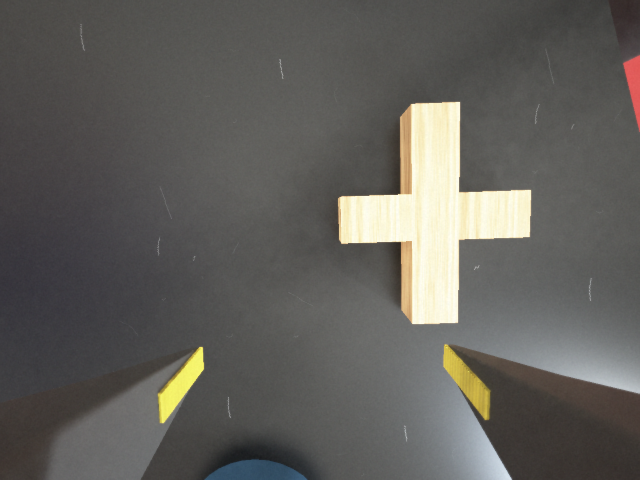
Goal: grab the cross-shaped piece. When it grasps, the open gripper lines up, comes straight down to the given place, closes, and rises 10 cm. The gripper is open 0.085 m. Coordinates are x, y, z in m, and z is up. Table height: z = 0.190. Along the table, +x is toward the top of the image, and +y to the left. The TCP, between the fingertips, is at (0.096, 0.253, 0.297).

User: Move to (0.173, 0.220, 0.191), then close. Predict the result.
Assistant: A finger hits the cross-shaped piece on the way in.

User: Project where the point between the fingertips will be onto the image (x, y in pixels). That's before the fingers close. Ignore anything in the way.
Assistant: (370, 172)

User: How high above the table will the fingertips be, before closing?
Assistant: 0.001 m
